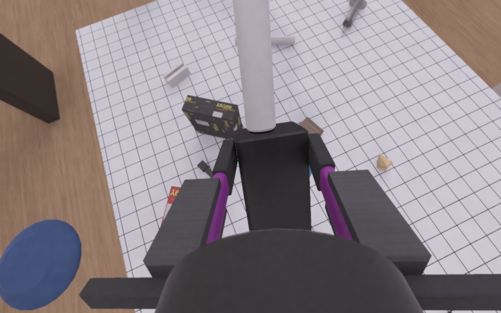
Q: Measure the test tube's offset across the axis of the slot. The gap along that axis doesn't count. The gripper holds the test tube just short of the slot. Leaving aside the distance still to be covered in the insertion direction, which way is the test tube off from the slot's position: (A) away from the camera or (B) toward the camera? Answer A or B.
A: B

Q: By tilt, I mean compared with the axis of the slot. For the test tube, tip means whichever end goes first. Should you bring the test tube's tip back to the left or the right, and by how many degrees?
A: The right, 2°

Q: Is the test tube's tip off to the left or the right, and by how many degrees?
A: The left, 2°
